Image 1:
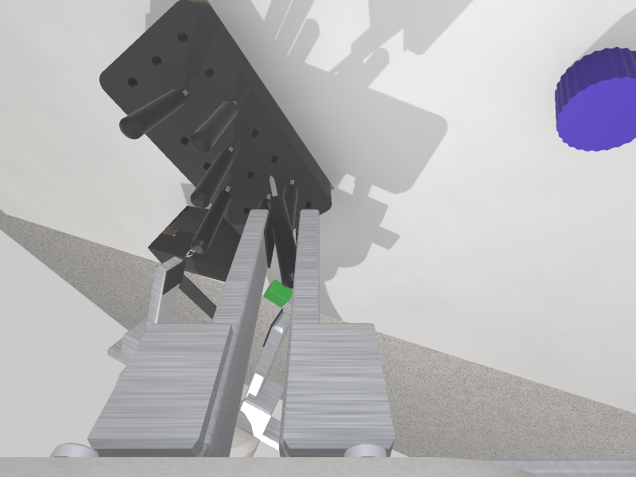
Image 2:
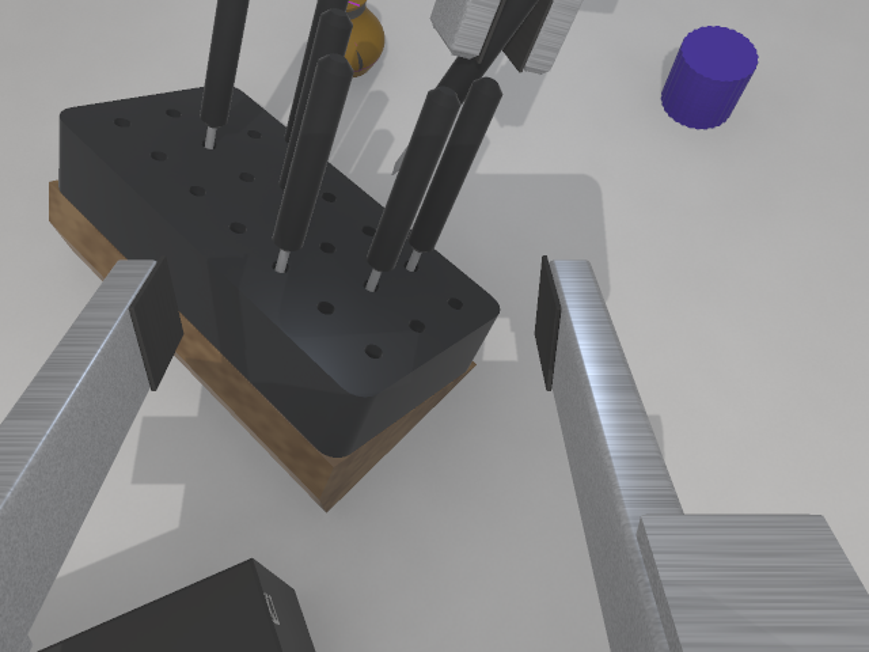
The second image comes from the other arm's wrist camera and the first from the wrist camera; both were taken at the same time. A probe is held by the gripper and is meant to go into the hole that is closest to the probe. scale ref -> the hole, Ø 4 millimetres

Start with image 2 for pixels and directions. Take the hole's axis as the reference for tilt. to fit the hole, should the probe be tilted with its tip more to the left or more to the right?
right
